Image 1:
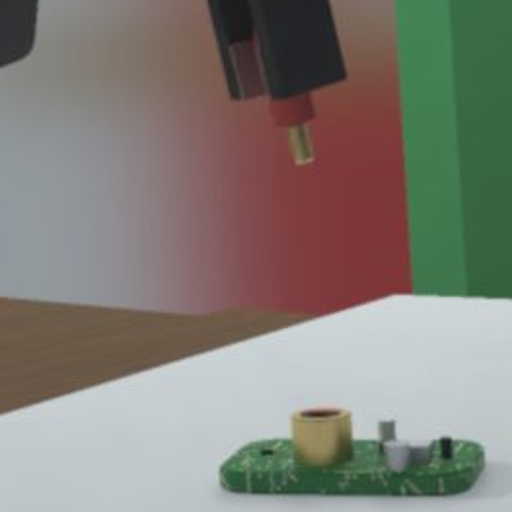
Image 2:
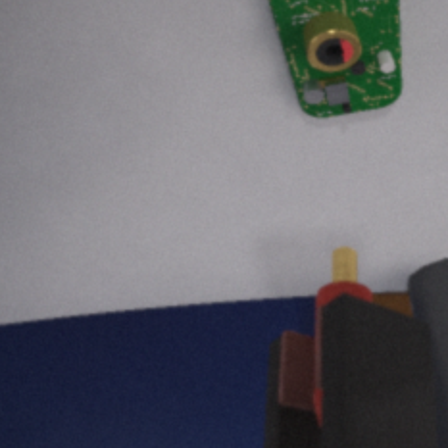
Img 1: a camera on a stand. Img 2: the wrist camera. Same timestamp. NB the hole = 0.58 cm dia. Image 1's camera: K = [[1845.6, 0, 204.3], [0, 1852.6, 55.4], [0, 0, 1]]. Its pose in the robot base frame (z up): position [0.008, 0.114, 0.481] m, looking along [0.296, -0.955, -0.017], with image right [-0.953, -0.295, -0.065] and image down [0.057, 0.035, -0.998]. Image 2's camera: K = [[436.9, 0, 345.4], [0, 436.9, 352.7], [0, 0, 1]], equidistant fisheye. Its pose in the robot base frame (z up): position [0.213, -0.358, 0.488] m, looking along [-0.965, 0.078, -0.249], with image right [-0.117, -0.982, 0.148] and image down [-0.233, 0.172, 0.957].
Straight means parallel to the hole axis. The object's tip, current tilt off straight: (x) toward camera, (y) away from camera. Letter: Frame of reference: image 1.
y
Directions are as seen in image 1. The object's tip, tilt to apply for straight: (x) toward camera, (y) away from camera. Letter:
x
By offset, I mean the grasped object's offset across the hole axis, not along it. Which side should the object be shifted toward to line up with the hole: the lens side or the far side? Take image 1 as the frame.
the far side
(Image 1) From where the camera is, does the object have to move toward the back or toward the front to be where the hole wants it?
back
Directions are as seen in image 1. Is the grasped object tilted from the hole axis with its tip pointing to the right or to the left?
Right
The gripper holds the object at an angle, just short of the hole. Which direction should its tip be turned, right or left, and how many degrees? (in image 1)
Left, 10 degrees
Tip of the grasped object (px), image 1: (304, 161)
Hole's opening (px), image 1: (320, 413)
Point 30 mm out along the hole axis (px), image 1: (313, 301)
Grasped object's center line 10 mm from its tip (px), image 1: (295, 125)
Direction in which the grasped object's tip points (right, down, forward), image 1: [0.24, 0.97, 0.10]
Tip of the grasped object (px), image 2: (344, 251)
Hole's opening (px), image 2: (334, 52)
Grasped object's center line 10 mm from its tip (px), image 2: (344, 290)
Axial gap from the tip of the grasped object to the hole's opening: 67.8 mm
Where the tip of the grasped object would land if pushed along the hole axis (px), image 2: (311, 61)
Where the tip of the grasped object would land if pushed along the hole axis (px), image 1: (320, 419)
